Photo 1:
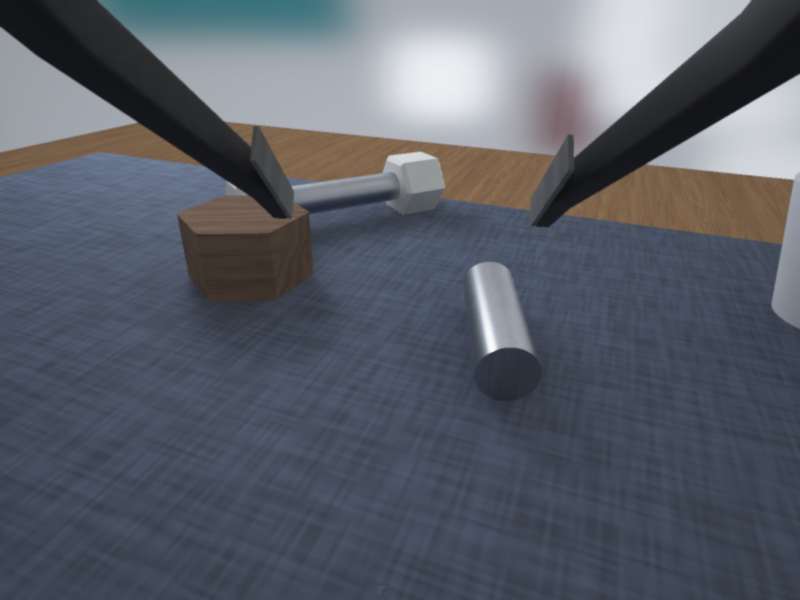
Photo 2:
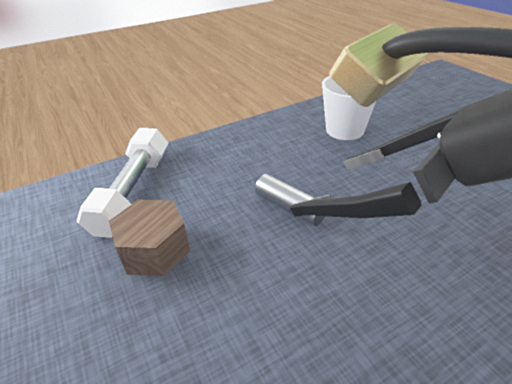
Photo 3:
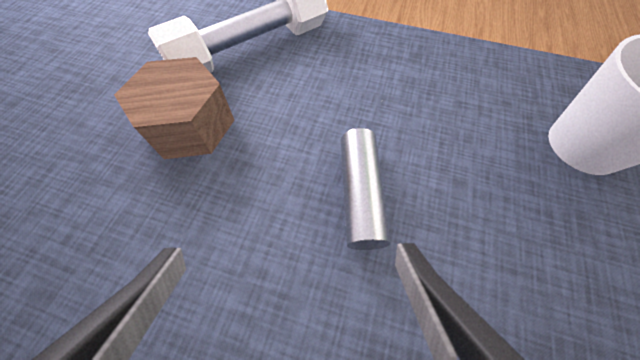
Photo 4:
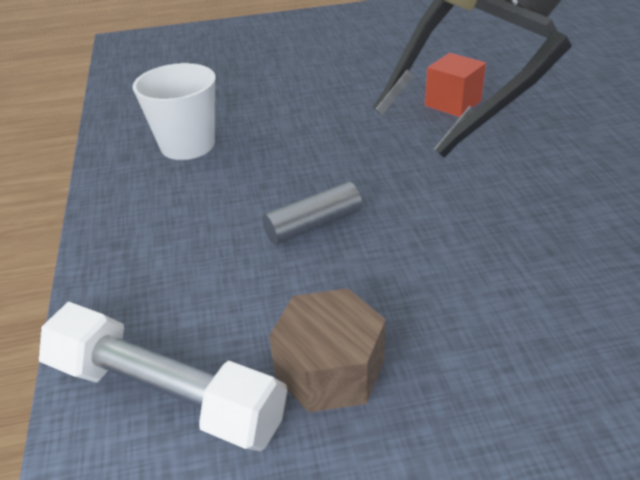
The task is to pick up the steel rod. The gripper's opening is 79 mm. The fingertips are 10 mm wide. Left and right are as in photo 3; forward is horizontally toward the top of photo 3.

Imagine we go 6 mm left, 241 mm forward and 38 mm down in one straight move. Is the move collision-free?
Yes.
